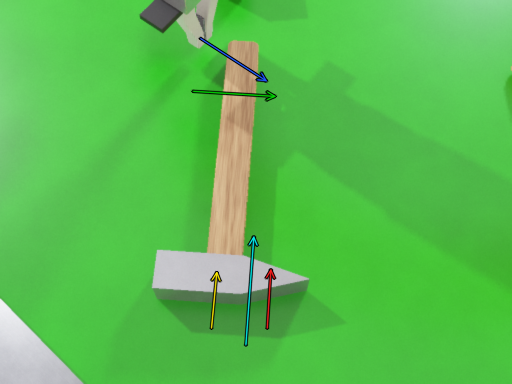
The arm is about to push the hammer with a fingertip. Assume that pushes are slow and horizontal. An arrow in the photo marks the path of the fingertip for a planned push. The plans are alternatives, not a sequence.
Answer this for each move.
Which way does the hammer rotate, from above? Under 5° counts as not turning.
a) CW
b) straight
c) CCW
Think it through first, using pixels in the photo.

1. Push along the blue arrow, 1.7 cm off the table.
Center of mass: [219, 264]
Path: [200, 38] to [266, 80]
Looking along the push, its line passes 15.5 cm left of the center of mass.
Pushing on the left turns it clockwise.
Answer: a

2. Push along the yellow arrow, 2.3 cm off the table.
Center of mass: [219, 264]
Path: [211, 328] to [216, 272]
Looking along the push, its line passes 0.1 cm left of the center of mass.
That leaves almost no lever to turn it.
Answer: b
